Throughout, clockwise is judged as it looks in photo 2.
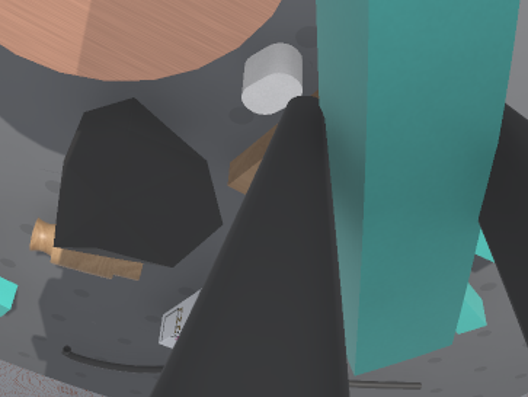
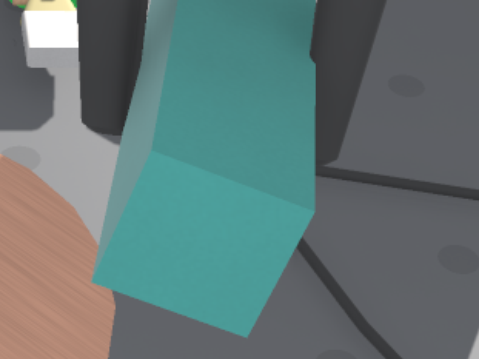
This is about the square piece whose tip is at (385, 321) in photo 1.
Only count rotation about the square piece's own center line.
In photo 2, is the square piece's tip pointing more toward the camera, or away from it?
toward
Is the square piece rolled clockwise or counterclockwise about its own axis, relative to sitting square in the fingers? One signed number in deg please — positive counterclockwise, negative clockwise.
-16
